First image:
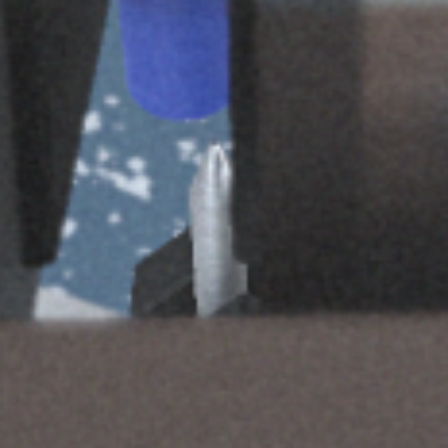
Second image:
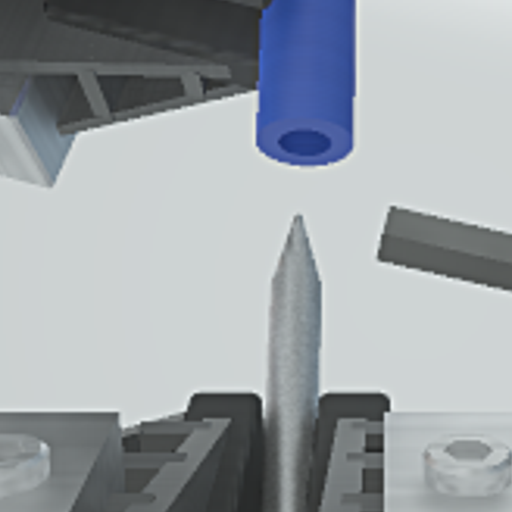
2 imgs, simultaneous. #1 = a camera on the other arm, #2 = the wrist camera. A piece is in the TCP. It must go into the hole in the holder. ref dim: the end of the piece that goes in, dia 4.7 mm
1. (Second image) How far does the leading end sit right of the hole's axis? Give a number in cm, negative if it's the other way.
-0.04
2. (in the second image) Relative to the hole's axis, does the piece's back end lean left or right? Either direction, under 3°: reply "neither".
neither
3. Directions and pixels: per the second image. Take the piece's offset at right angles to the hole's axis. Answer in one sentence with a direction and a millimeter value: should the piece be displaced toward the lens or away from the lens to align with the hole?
It should be displaced 1.9 mm away from the lens.
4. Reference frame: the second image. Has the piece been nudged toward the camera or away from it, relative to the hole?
Toward it
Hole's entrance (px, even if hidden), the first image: (186, 70)
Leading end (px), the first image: (214, 141)
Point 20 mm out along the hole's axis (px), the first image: (195, 218)
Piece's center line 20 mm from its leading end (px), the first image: (220, 277)
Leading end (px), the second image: (298, 215)
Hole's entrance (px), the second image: (305, 143)
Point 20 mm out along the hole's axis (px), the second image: (299, 335)
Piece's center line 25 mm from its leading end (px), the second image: (289, 480)
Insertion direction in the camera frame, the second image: [-0.01, -0.93, 0.38]
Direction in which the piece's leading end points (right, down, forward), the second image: [-0.01, -0.93, 0.38]
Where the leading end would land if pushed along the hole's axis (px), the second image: (301, 132)
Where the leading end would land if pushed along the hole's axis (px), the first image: (210, 72)
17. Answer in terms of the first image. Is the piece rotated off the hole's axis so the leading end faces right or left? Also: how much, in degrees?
0°
